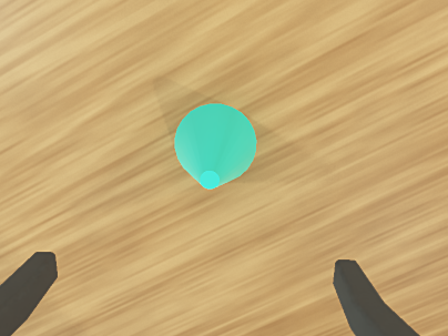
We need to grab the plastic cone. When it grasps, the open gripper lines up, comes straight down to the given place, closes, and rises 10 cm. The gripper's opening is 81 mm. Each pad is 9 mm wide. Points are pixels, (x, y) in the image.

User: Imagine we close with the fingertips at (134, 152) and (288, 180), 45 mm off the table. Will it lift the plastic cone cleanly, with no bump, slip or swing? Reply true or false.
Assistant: true
